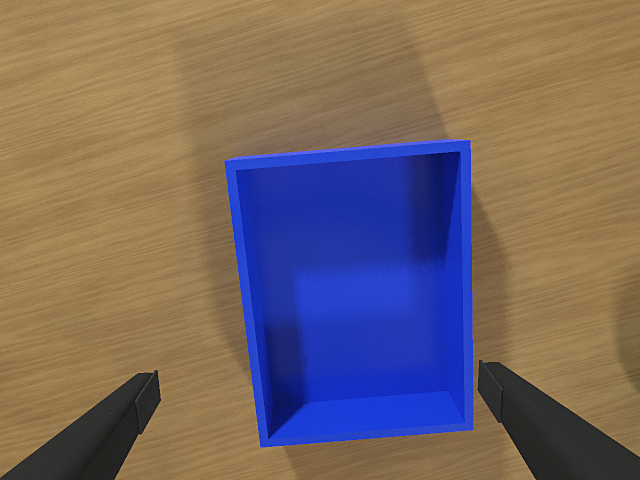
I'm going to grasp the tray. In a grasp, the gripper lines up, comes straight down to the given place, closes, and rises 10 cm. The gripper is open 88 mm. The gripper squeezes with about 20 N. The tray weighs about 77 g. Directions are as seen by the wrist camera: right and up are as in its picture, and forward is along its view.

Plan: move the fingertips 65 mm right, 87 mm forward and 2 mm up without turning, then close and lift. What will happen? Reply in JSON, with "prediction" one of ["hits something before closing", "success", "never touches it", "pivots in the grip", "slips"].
{"prediction": "success"}

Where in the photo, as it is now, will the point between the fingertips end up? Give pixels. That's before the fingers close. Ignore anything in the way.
[461, 320]

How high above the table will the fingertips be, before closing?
17 mm
